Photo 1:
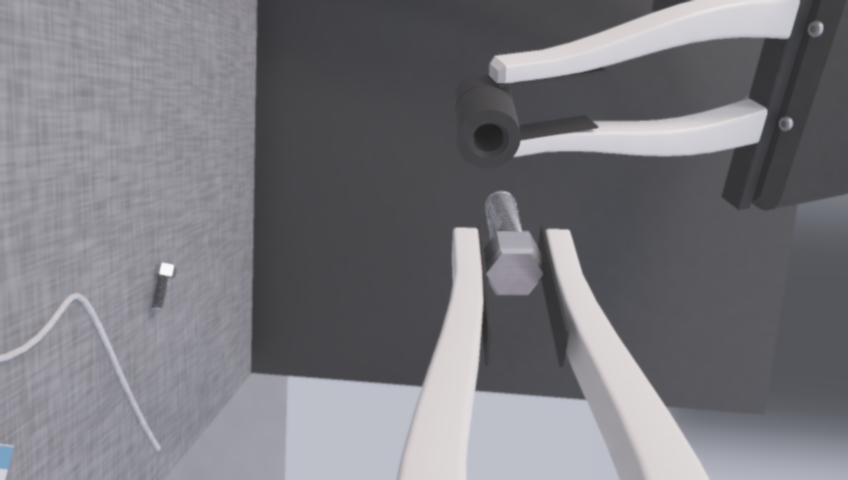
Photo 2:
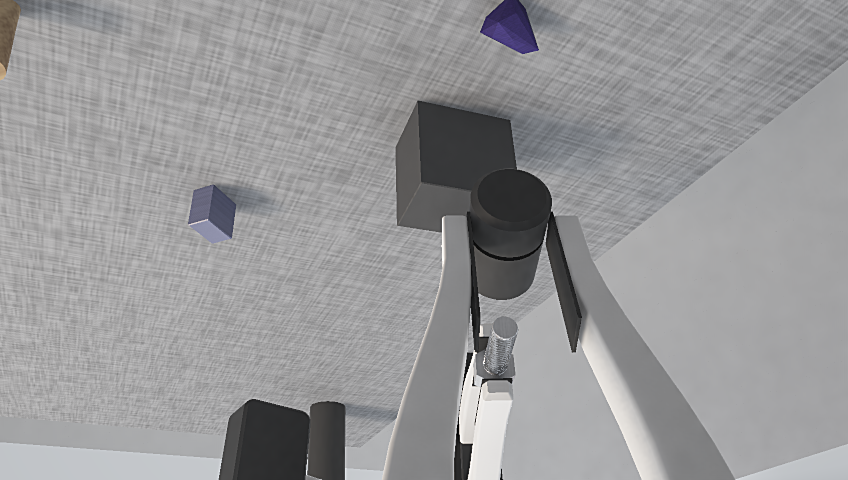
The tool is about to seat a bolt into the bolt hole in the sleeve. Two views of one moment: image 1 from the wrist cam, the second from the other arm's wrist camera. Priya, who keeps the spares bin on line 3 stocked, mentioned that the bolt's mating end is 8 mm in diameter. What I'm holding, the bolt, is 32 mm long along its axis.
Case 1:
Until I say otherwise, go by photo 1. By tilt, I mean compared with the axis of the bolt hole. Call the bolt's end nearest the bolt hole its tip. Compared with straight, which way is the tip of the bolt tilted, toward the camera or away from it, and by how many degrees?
Away from the camera, 1.9°
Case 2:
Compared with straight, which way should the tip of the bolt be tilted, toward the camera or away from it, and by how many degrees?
Toward the camera, 1.9°
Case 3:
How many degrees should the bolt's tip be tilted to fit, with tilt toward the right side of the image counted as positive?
1.5°
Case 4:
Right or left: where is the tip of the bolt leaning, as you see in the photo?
left
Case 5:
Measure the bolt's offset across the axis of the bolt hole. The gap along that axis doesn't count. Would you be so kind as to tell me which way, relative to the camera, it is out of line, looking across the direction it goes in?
Away from the camera
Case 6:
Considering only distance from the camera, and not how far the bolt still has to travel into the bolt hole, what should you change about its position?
Move it closer to the camera
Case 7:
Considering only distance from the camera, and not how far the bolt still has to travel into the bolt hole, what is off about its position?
It is too far from the camera
